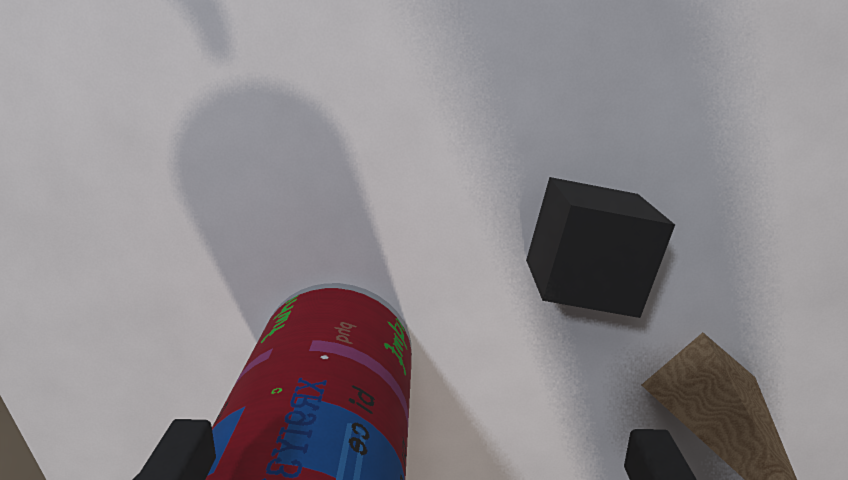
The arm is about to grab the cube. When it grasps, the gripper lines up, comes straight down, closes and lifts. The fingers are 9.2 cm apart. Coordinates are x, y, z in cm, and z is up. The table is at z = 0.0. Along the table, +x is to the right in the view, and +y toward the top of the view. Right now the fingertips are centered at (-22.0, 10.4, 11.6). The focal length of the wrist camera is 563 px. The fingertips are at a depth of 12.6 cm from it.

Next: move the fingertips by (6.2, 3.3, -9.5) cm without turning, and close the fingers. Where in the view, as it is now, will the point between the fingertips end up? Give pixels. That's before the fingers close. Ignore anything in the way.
(598, 185)

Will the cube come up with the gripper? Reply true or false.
false
